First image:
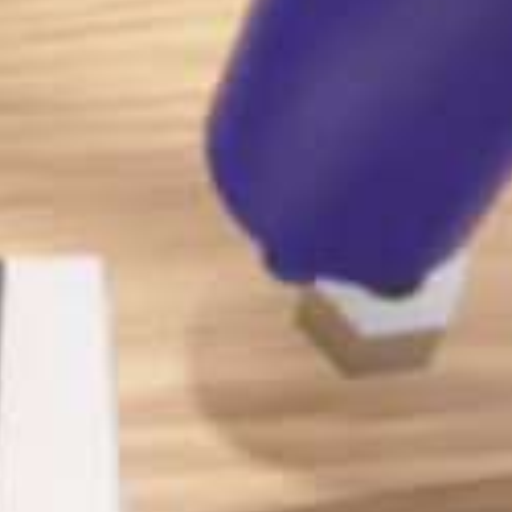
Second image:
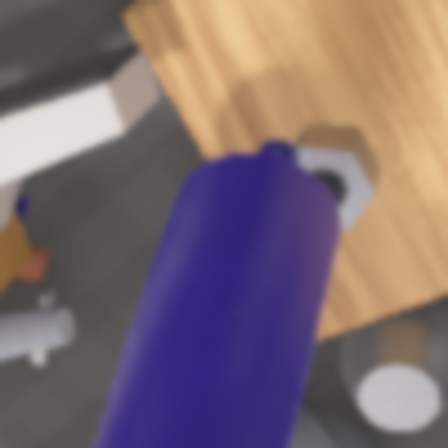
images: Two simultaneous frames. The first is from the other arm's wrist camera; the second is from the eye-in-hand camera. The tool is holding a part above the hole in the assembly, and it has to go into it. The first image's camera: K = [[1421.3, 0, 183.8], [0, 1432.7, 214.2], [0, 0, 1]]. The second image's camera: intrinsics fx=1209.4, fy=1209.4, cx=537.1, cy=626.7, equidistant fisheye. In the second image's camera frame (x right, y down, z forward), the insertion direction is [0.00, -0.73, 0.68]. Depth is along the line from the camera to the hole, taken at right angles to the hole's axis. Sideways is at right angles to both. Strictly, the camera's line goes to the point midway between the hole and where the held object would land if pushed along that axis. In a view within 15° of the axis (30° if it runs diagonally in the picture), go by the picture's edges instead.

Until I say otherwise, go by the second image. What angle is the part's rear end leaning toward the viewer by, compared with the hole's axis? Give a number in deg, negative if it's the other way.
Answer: -6.3

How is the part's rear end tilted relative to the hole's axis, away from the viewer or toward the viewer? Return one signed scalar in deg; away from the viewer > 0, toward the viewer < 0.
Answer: 6.3

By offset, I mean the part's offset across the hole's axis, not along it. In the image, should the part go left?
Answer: No

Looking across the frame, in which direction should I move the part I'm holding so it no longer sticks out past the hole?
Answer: To the right.

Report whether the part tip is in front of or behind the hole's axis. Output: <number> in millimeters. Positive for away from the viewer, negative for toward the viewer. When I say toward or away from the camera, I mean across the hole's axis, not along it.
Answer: -6

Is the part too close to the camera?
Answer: Yes.

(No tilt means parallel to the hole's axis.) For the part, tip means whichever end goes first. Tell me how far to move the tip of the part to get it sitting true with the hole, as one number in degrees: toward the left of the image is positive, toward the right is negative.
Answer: -2.5°

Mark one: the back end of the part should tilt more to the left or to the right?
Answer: left

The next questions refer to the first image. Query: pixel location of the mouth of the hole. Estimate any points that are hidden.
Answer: [388, 264]

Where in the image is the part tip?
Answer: [292, 255]

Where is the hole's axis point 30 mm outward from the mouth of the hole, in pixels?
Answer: [470, 53]

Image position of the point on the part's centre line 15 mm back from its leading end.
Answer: [342, 161]

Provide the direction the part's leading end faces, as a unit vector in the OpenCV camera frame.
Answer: [-0.18, 0.48, 0.86]

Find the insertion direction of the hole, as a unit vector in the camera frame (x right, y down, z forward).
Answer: [-0.07, 0.51, 0.86]

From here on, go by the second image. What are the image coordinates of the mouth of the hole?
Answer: [323, 190]

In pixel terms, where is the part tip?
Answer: [278, 155]

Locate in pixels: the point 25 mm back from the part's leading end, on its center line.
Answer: [244, 264]

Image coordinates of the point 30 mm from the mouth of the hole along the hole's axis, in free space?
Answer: [288, 299]

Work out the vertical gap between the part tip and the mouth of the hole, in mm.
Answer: 6

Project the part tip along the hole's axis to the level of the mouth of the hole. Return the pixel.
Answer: [285, 138]

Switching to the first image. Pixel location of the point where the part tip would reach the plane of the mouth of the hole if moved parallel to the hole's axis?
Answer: [284, 288]
